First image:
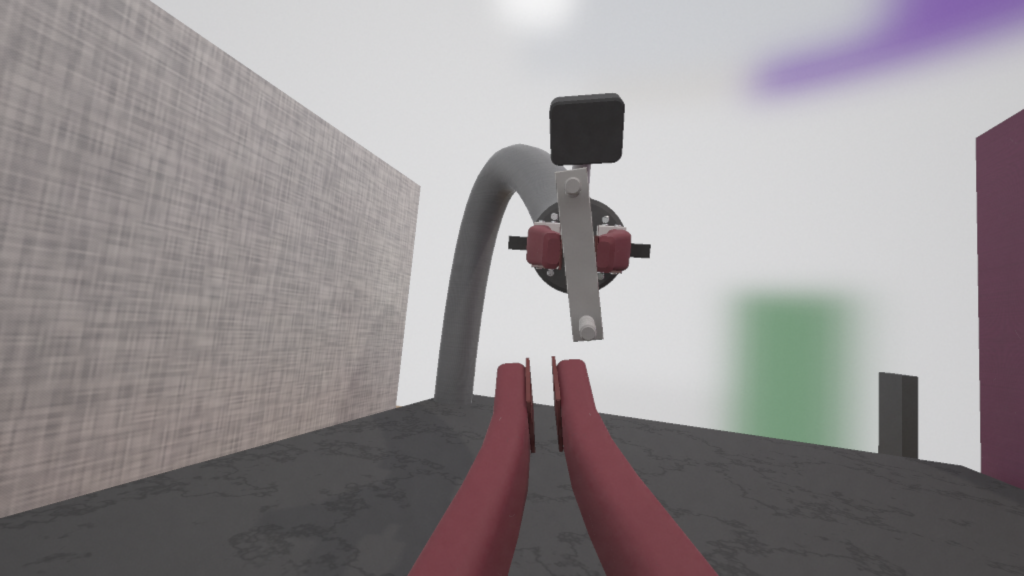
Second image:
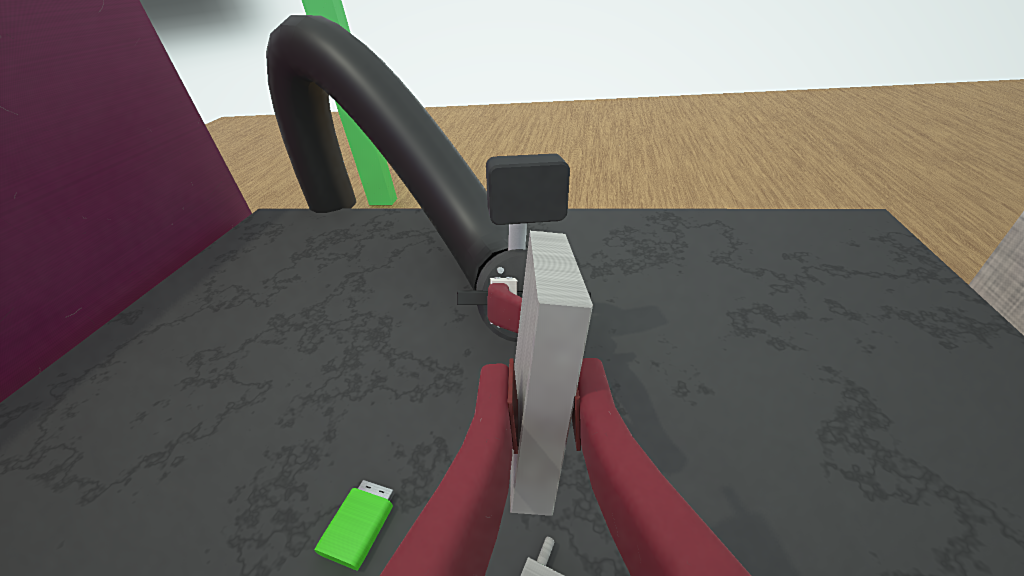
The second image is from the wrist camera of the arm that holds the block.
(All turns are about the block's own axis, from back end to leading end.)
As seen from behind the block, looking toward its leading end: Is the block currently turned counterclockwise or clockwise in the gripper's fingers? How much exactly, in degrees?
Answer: 10° clockwise
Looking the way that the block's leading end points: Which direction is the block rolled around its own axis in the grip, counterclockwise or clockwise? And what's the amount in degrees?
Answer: 10° clockwise
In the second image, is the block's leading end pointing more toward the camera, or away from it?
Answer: away
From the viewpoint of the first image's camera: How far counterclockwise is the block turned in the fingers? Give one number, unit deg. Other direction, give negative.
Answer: 10
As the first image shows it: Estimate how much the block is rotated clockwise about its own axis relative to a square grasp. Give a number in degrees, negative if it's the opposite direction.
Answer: -10
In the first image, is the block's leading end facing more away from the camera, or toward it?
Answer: toward
